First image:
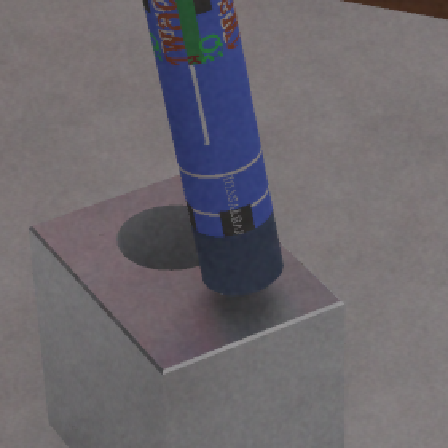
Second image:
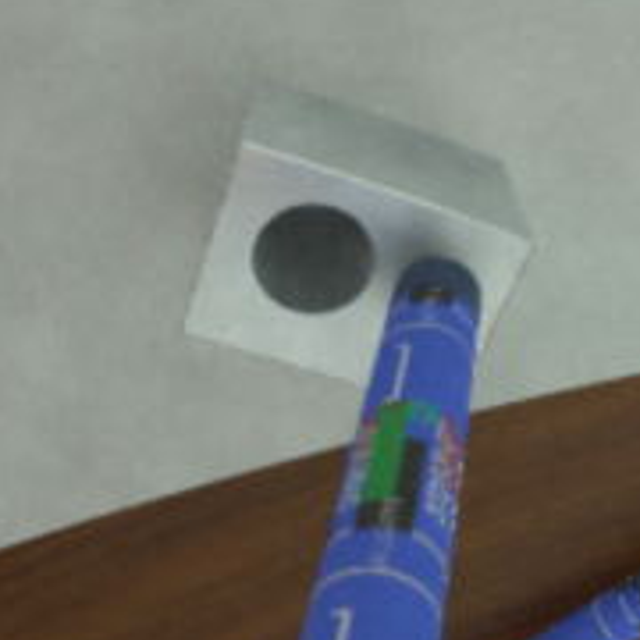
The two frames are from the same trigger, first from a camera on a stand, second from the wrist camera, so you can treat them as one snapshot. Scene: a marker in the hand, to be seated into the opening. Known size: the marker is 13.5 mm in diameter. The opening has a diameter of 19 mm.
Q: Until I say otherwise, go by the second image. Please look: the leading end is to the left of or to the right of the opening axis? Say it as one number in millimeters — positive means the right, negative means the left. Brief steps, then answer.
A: Leading end at x=438, y=293, opening at x=313, y=260
Gap along the axis ≈ 3.0 mm
Pushed straight in, it lands at x=437, y=285
Its miss has a component of 122.6 px to the right
Scale that way ≈ 6.53 px/mm
Offset = 122.6 / 6.53 = 18.8 mm
So: 18.8
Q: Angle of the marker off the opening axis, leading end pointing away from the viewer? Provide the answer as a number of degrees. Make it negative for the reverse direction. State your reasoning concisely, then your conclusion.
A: If it were straight, the marker would be seen about 24° from end-on
It's seen about 26° from end-on
Its rear end leans 26 - 24 = 2° away from the viewer, so its leading end points toward the viewer
So: -2
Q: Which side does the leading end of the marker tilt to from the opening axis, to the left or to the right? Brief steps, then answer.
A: Leading end at x=438, y=293
50 mm back along its center line: x=402, y=478
If it were straight, that would be at x=467, y=467
The difference has a component of 64.8 px to the left
At about 8.59 px/mm, that's 64.8 / 8.59 = 7.5 mm
Its rear end leans asin(7.5 / 50) = 9° that way, so its leading end points to the right
So: Right
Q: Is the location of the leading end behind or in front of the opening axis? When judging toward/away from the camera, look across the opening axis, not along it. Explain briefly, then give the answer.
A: The second image: leading end at x=438, y=293, opening at x=313, y=260
The first image: leading end at x=243, y=275, opening at x=172, y=237
Let g be the gap along the axis, d the offset away from the second image's camera, and s the offset to the right in the second image
s ≈ 18.8 mm
In the second image it looks 3.6 mm out along the axis: 0.38 g + 0.92 d - 0.13 s = 3.6
In the first image it looks -6.9 mm out along the axis: 0.81 g - 0.46 d - 0.37 s = -6.9
Solving: g = 3.1 mm, d = 5.3 mm
So: Behind
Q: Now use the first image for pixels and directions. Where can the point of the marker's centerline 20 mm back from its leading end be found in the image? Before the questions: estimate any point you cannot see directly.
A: x=222, y=171
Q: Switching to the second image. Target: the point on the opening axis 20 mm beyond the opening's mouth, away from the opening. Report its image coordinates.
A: x=309, y=313
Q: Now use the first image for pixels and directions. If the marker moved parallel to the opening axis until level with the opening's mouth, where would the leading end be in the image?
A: x=244, y=290
